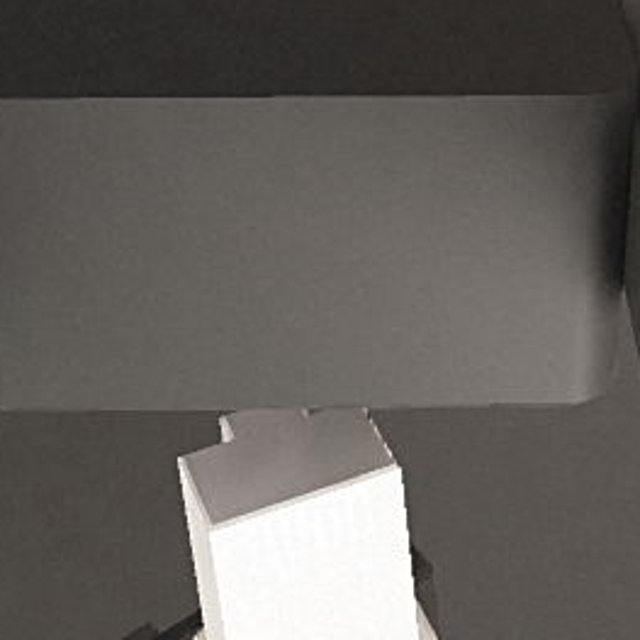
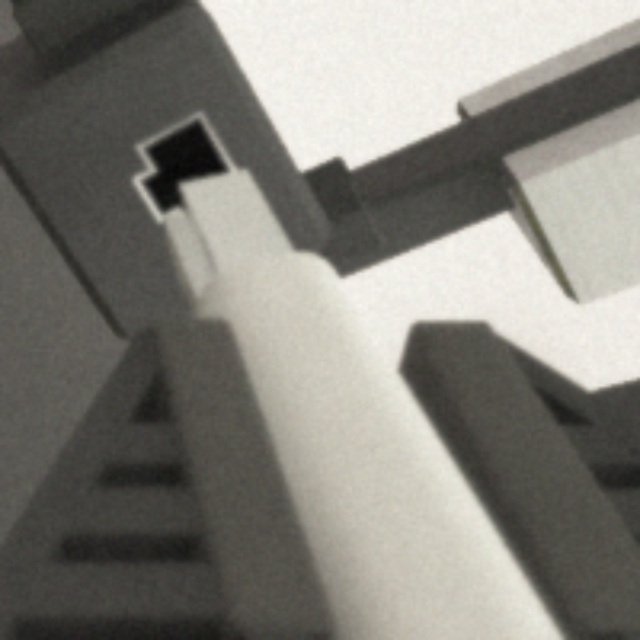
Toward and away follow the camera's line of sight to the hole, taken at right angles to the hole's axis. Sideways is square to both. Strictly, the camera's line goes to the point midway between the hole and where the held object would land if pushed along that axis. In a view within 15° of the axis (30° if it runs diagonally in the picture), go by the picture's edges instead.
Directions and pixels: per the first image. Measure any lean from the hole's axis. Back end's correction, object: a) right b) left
b
